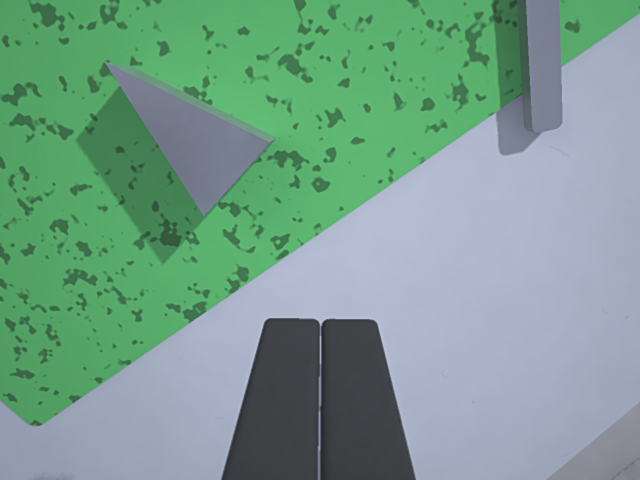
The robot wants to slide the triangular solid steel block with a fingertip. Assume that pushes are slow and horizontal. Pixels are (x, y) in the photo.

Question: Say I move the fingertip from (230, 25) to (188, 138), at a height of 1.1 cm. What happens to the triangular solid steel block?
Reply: It slides, and turns counterclockwise by about 25° (seen from above).
